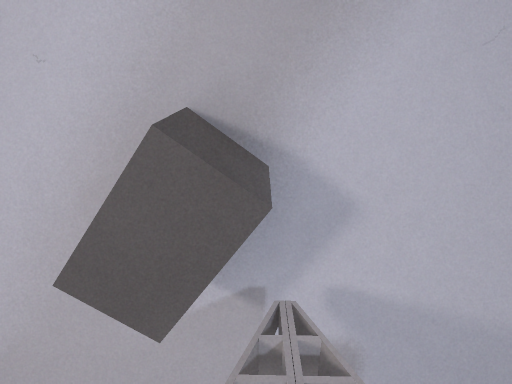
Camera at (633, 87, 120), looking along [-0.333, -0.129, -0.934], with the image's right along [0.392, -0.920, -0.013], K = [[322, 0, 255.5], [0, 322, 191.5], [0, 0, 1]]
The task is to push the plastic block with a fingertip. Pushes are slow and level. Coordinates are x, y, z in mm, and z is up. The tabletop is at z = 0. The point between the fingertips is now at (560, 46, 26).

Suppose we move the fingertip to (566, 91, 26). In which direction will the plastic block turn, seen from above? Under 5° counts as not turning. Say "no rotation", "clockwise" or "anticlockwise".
clockwise

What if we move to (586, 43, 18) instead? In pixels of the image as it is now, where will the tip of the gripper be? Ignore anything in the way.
(318, 246)

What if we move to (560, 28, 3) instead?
(316, 289)
